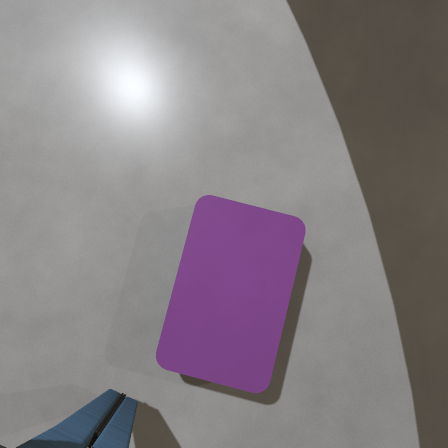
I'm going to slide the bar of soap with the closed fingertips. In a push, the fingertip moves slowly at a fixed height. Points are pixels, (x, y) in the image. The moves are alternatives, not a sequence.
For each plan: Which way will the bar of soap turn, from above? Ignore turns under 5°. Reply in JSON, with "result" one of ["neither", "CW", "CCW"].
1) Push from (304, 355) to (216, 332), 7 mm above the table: {"result": "CW"}
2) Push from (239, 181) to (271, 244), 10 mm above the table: {"result": "CW"}
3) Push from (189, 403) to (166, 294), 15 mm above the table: {"result": "CW"}
